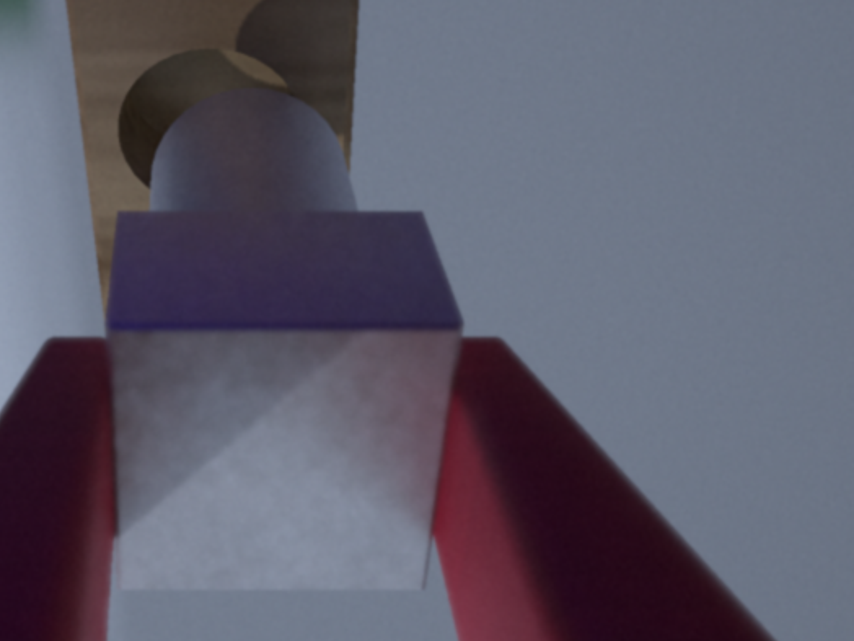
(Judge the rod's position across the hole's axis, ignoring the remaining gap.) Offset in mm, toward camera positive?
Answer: 1 mm
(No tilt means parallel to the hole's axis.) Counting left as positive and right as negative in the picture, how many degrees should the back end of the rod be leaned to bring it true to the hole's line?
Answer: 2.0°
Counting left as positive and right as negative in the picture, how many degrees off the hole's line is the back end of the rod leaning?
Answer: -2.0°
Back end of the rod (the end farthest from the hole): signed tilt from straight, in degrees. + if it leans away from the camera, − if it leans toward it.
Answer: -10.3°
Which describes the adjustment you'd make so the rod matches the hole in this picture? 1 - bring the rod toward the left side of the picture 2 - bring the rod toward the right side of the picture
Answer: 1
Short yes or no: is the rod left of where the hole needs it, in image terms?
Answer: No
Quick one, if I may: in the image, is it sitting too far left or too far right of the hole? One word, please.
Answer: right
